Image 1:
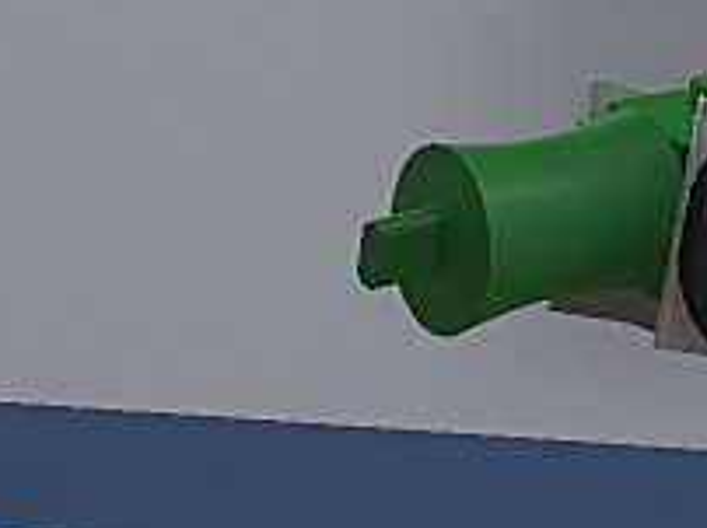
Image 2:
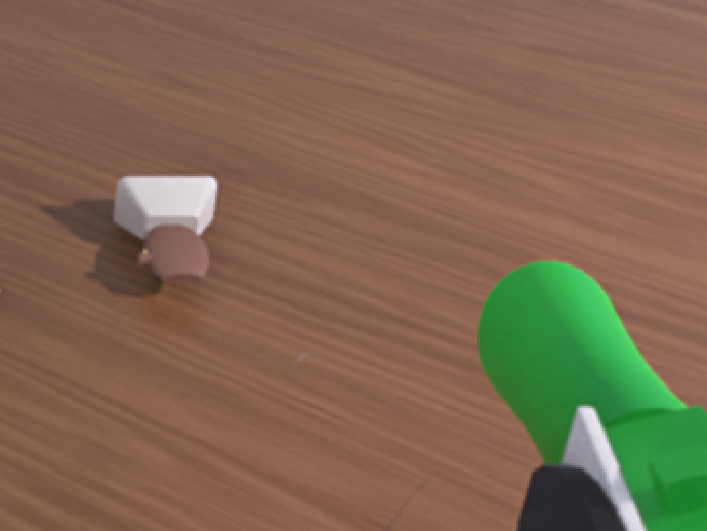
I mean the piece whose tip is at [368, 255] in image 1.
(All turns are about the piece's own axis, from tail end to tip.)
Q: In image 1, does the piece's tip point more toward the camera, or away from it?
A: toward
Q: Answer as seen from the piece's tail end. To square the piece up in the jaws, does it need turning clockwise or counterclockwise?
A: clockwise
